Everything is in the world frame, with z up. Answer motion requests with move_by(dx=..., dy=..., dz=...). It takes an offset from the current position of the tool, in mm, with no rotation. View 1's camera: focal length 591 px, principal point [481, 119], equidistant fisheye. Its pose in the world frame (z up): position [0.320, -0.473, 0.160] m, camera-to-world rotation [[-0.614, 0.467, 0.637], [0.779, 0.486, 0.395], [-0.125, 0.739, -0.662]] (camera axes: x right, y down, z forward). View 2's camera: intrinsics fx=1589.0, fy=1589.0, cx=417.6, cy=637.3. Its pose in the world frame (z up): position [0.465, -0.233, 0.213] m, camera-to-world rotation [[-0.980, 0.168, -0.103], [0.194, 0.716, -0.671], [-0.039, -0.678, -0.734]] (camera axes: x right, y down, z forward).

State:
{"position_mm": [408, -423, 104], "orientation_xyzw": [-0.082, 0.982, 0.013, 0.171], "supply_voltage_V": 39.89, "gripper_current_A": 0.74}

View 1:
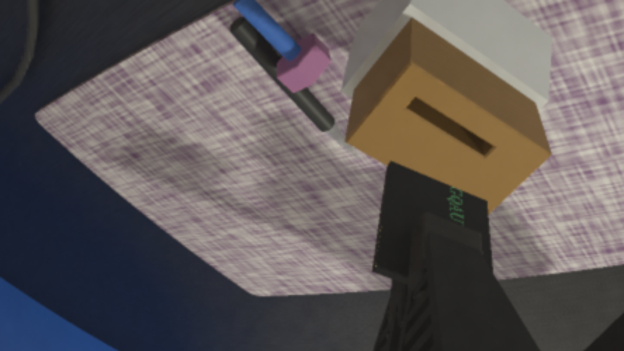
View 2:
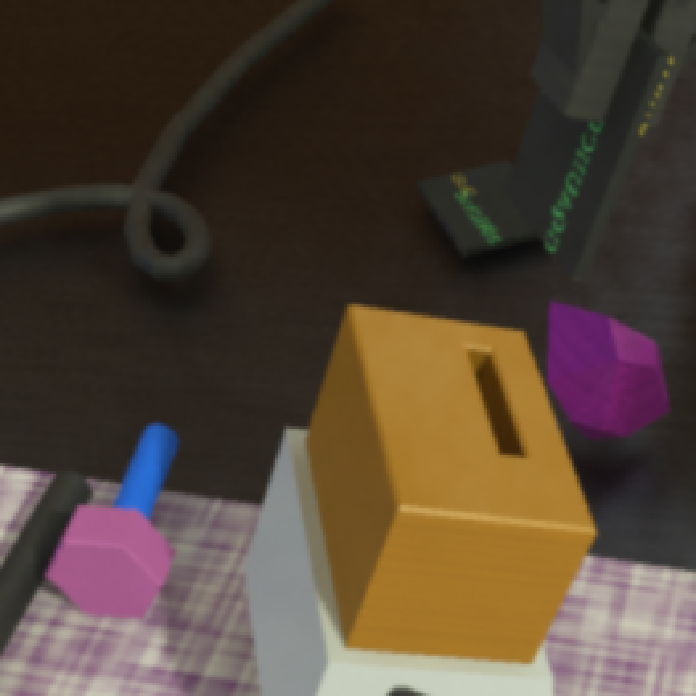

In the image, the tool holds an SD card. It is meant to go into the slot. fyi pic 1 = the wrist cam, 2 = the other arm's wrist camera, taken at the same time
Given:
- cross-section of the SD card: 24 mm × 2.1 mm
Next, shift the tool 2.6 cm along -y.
move_by(dx=0, dy=-26, dz=0)
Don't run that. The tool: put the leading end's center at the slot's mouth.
move_by(dx=8, dy=5, dz=-24)
